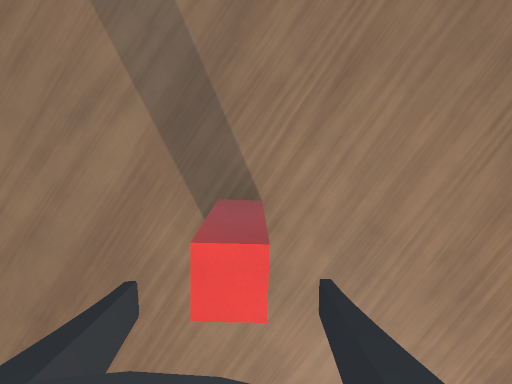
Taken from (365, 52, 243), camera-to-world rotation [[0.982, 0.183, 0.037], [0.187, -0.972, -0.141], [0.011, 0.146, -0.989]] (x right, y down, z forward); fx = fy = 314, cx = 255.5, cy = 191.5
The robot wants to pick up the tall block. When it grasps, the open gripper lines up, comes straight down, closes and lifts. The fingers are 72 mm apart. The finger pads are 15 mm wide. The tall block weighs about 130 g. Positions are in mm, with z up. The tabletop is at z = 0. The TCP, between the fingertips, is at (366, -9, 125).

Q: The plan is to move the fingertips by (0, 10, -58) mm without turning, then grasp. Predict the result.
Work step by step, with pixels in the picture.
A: Open fingertips: (177, 233) and (302, 232)
Their height above the table: 67 mm
Way in: clear.
The fingers overlap it by 44 mm from their tips.
Width at the pads: 35 mm
Once gripped, the pads press on it head-on.
Weight: about 130 g
Center of mass: (236, 244), 12 mm horizontally from the middle of where it's gripped
The pads can hold that.
Answer: It's held firmly, and lifts cleanly.

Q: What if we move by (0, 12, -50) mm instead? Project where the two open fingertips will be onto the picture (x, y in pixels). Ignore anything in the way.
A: (174, 234) and (304, 232)

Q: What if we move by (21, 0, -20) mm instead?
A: (199, 284) and (353, 283)

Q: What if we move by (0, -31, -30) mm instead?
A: (151, 326) and (293, 325)

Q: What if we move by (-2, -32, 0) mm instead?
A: (123, 369) and (298, 366)
